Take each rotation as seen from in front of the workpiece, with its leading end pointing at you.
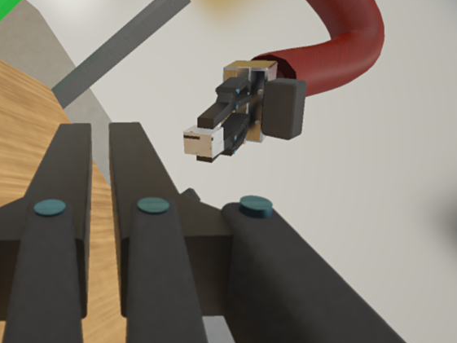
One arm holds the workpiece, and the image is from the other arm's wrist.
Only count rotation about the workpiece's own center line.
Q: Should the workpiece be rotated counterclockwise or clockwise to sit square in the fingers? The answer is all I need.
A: Clockwise
